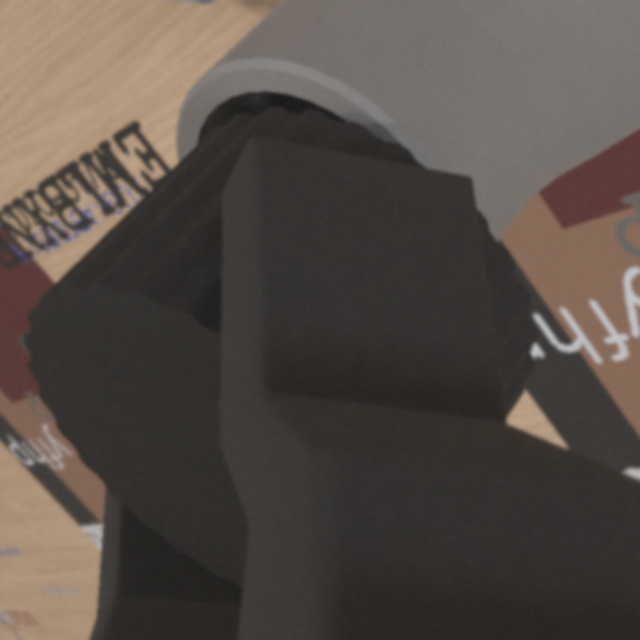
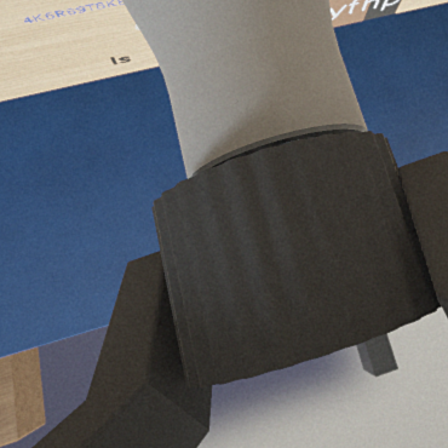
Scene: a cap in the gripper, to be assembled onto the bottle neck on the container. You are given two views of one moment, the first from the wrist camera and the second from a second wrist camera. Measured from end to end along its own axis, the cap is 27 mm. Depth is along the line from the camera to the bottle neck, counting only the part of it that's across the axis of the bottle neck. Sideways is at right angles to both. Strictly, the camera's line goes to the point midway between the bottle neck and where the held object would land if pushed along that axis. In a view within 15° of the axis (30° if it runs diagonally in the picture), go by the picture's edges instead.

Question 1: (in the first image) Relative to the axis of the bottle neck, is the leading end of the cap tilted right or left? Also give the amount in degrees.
0°
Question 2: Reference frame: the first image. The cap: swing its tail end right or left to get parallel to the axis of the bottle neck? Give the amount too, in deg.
0°
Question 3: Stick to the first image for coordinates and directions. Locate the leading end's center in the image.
[350, 282]
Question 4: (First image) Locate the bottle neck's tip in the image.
[308, 212]
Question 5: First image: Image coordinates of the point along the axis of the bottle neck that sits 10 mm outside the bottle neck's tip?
[257, 268]
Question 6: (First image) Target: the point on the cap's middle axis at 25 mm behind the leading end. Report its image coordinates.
[216, 444]
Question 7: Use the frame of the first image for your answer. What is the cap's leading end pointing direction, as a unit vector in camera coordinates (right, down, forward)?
[0.55, -0.67, 0.50]
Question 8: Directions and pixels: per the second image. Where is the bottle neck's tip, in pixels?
[281, 163]
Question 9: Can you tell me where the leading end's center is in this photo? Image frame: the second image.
[273, 177]
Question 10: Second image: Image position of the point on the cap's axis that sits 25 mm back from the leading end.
[314, 323]
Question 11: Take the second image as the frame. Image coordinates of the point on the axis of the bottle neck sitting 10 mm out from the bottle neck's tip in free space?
[295, 213]
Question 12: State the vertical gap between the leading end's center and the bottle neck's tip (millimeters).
4 mm
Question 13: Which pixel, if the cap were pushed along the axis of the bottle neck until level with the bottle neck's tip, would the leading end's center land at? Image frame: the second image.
[267, 157]
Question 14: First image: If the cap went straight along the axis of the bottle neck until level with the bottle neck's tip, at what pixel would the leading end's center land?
[368, 260]
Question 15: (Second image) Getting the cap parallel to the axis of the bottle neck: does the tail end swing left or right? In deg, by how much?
0°
